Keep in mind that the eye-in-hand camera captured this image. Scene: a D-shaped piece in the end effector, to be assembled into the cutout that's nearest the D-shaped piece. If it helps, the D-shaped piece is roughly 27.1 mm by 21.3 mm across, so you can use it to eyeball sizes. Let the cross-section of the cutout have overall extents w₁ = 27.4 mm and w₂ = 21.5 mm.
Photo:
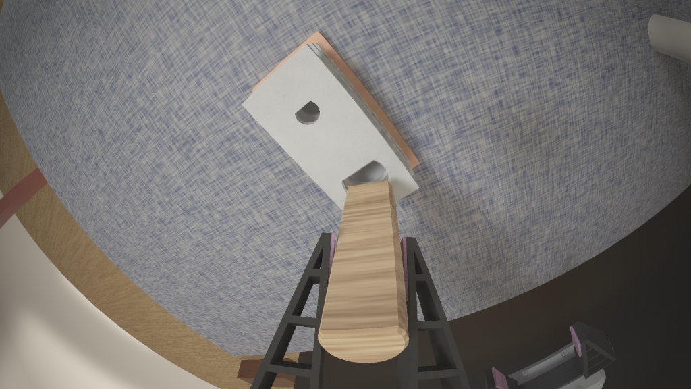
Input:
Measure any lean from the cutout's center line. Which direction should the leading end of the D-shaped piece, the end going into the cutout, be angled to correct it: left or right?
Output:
left
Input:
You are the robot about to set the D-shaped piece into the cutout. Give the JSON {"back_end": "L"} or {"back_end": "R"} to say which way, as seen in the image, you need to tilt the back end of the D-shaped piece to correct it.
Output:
{"back_end": "R"}
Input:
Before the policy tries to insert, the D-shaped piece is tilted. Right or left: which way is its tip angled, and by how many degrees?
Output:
Right, 3 degrees
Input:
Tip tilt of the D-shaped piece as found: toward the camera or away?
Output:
As found, the tip is tilted 6° away from the camera.
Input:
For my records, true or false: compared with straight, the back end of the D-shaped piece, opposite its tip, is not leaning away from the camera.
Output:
True
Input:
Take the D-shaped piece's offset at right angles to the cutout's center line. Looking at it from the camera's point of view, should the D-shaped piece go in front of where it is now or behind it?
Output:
front
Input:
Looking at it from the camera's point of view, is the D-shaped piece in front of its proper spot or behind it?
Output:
behind
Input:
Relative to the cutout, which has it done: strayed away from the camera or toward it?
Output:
away
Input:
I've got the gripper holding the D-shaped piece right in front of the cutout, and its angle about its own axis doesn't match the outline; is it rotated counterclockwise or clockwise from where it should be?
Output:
It's rotated 25° clockwise from where it should be.
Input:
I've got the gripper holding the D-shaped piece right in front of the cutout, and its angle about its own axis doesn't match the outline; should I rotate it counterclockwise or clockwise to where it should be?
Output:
Rotate it 25° counterclockwise.
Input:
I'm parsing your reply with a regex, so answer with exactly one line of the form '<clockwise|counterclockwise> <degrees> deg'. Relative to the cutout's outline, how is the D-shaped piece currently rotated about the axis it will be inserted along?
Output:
clockwise 25 deg
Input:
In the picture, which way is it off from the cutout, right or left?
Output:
right
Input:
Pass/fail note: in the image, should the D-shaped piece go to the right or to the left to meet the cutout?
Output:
To the left
